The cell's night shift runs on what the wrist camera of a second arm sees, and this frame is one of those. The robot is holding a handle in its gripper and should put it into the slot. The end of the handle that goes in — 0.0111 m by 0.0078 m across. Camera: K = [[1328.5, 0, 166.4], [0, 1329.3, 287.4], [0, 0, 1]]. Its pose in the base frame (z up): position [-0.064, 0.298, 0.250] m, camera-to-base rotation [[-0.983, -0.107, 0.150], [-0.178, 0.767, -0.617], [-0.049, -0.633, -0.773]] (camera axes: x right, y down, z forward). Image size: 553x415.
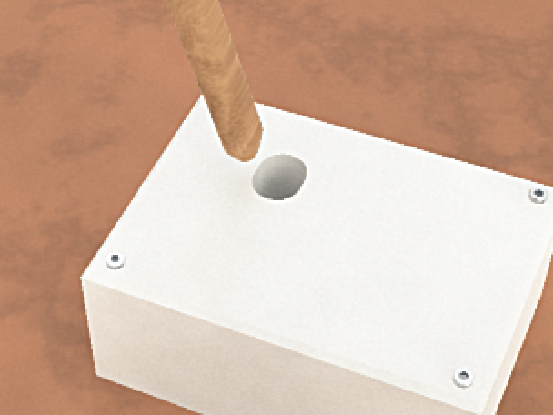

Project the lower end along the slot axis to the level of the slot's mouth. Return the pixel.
[248, 168]
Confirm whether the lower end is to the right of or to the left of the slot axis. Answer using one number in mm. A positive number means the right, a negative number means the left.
-6.9
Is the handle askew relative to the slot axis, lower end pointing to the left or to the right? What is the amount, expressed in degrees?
15° right
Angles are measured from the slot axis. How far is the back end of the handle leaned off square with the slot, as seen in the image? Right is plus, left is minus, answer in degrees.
-15°
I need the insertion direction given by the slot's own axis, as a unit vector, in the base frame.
[0.00, 0.00, -1.00]
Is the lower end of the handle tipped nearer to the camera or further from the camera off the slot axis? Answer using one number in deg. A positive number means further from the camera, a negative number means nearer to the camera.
-1
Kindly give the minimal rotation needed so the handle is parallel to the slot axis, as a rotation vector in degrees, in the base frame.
[1, -15, 0]
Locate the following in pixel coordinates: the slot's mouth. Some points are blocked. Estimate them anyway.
[279, 176]
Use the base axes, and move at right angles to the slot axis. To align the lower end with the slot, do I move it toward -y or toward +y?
+y
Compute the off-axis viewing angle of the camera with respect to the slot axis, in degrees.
44
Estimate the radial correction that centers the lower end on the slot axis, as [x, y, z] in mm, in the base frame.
[-7.2, 1.7, 0.0]
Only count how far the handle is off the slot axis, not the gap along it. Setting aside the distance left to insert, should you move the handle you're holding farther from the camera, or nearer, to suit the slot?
Nearer
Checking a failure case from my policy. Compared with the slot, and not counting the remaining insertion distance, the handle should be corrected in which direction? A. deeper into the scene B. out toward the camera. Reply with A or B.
B
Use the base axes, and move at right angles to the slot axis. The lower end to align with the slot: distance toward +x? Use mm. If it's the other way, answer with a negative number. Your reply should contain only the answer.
-7.2
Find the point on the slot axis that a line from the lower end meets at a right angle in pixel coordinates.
[280, 159]
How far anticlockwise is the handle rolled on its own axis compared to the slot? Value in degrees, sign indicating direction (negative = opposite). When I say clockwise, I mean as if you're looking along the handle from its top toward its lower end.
3
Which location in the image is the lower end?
[248, 151]
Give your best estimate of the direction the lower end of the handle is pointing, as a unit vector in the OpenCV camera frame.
[0.31, 0.63, 0.71]
